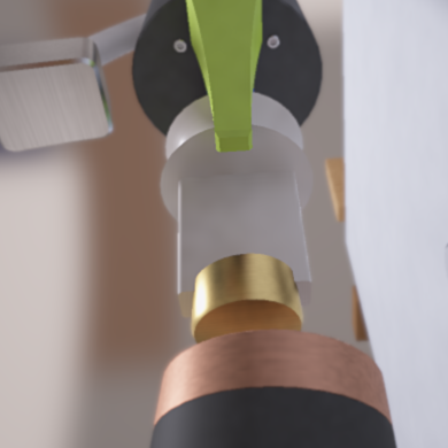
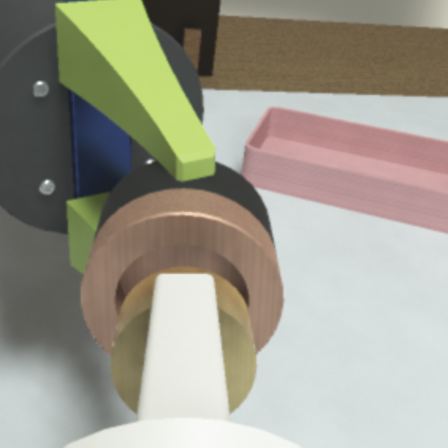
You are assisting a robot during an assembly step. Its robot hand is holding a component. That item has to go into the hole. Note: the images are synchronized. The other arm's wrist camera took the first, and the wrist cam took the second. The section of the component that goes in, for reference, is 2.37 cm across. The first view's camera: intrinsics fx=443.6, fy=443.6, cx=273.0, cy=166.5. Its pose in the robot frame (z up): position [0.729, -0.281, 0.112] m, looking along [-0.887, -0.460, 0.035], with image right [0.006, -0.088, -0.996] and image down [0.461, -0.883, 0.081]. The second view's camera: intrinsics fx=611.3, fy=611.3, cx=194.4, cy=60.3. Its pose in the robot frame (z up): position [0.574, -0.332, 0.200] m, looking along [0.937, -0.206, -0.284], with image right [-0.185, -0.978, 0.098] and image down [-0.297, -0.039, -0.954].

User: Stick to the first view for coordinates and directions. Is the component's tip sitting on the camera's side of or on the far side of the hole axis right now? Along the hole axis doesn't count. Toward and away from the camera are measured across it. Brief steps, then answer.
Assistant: The first view: tip at (248, 332), hole at (273, 388)
The second view: tip at (184, 323), hole at (182, 302)
Let g be the gap along the axis, d the offset away from the first view's camera, and s the offset to the right in the first view
s ≈ -5.2 mm
In the first view it looks 10.6 mm out along the axis: 0.91 g - 0.42 d - 0.01 s = 10.6
In the second view it looks 0.5 mm across the axis (right is positive): 1.0 d + 0.06 s = 0.5
Solving: g = 12.0 mm, d = 0.8 mm
So: Far side
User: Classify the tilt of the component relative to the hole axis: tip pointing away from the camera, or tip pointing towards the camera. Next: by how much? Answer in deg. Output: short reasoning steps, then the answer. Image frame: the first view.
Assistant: Tip at (248, 332)
50 mm back along its center line: (237, 181)
If it were straight, that would be at (256, 178)
The difference has a component of 2.5 px away from the camera
At about 2.57 px/mm, that's 2.5 / 2.57 = 1.0 mm
Its back end leans asin(1.0 / 50) = 1° that way, so its tip points towards the camera
So: Towards, 1°
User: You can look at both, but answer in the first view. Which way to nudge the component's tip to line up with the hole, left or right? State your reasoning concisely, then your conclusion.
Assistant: Tip at (248, 332), hole at (273, 388)
Gap along the axis ≈ 12.0 mm
Pushed straight in, it lands at (245, 390)
Its miss has a component of 27.7 px left
Scale that way ≈ 5.34 px/mm
Offset = 27.7 / 5.34 = 5.2 mm
So: Right
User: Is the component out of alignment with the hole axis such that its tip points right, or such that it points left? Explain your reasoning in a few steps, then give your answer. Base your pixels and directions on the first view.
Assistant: Tip at (248, 332)
50 mm back along its center line: (237, 181)
If it were straight, that would be at (256, 178)
The difference has a component of 18.2 px left
At about 3.36 px/mm, that's 18.2 / 3.36 = 5.4 mm
Its back end leans asin(5.4 / 50) = 6° that way, so its tip points right
So: Right
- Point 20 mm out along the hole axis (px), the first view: (273, 297)
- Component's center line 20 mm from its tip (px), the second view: (183, 408)
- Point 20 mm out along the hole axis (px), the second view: (178, 382)
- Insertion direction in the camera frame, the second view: [0.01, -0.31, 0.95]
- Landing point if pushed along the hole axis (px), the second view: (185, 280)
